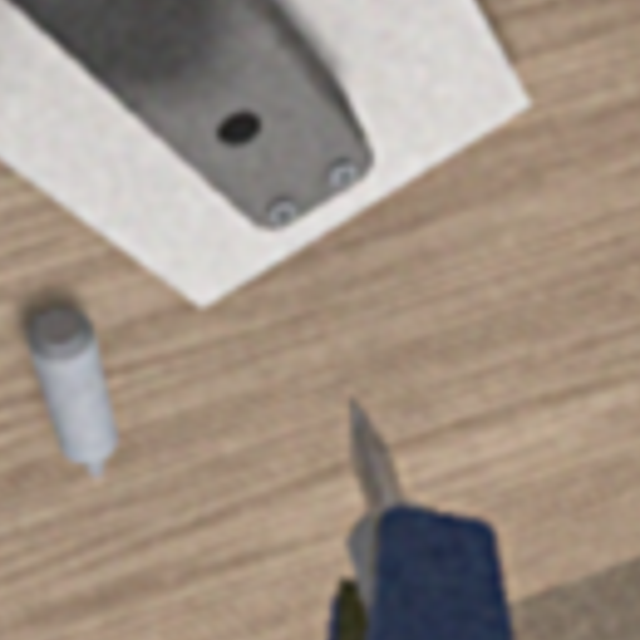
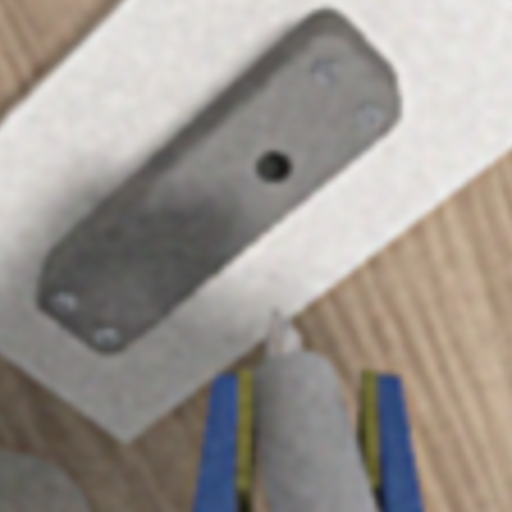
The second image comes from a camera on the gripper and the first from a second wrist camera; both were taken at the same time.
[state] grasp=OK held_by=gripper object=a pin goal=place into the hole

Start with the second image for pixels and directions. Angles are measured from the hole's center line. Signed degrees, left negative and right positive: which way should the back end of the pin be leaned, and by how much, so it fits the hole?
-9°

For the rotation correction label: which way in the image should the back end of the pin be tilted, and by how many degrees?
Left, 9°

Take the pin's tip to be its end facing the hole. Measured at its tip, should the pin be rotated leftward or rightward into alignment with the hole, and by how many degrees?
Rightward, 9°
